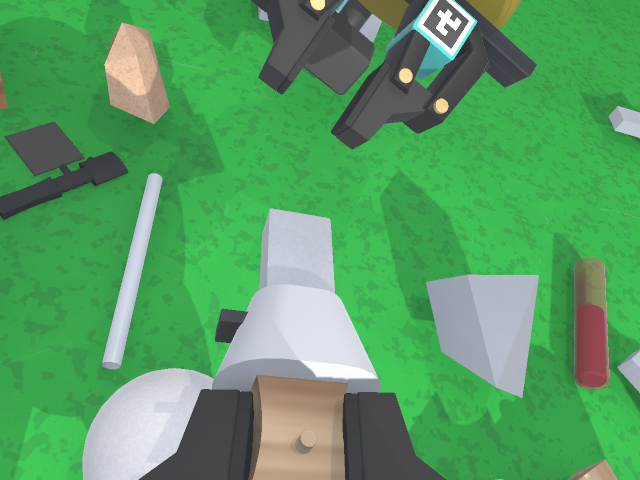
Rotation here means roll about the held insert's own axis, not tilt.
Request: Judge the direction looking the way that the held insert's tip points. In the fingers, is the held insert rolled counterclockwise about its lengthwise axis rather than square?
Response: No

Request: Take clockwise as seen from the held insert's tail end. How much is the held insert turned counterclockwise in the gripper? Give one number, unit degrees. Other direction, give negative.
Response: -14

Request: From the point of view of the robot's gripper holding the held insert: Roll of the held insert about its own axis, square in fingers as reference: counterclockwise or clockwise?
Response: Clockwise

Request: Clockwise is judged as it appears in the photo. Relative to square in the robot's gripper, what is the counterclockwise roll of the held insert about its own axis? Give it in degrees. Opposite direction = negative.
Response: -14
